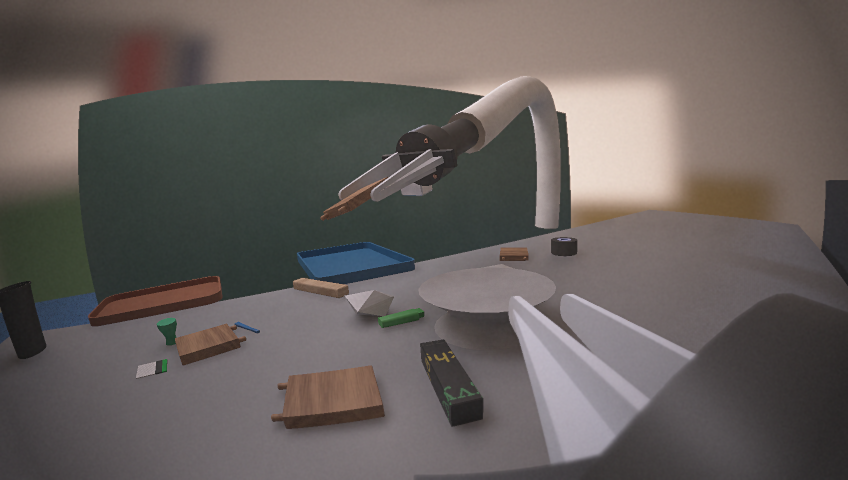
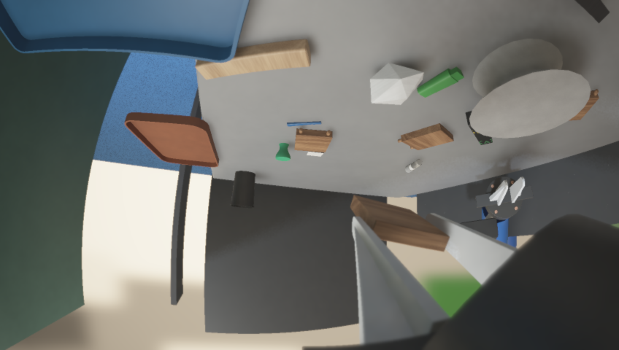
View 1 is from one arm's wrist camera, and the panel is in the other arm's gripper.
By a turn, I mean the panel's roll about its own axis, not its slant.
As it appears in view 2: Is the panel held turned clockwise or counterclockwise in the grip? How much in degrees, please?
clockwise, 15 degrees
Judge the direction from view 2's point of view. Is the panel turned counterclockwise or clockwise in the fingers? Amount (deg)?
clockwise, 15 degrees
